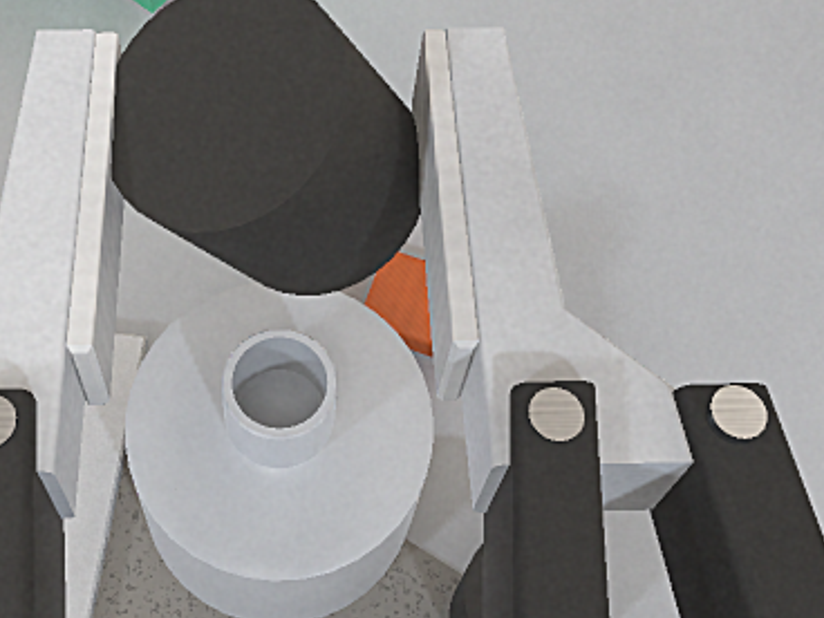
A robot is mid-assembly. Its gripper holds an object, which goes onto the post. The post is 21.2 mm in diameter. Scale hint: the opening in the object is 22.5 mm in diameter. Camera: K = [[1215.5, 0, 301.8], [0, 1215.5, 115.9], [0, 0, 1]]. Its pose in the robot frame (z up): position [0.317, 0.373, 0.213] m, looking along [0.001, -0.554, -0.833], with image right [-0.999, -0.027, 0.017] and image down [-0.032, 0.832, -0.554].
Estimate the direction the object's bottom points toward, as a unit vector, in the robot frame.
[-0.40, -0.18, -0.90]
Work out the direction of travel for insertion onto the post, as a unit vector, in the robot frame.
[0.00, 0.00, -1.00]
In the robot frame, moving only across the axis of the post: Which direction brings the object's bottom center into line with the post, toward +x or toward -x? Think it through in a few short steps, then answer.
Move to the right ≈ -4.7 mm, along [-1.00, 0.00, 0.00]
Move away from the viewer ≈ 11.8 mm, along [0.00, -1.00, 0.00]
x: -4.7 × -1.0 + 11.8 × 0.0 = 4.7 mm
Answer: +x
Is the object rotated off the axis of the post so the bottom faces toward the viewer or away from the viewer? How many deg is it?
11 deg away
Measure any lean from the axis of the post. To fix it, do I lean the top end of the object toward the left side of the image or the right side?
Right side
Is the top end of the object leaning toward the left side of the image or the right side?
Left side
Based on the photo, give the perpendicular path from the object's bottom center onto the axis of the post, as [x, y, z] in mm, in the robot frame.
[4.7, -11.8, 0.0]
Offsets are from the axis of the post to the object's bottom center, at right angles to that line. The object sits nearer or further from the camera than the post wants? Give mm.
Nearer, 11.8 mm.
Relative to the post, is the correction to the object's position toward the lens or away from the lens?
Away from the lens
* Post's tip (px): x=279, y=381
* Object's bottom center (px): x=318, y=182
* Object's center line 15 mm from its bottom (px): x=263, y=136
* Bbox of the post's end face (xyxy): [223, 329, 335, 436]
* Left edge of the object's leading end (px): x=214, y=194
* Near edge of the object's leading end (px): x=325, y=294
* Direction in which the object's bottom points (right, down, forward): [0.39, 0.36, 0.85]
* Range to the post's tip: 22.6 cm
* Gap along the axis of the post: 91.4 mm
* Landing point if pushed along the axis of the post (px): x=304, y=446
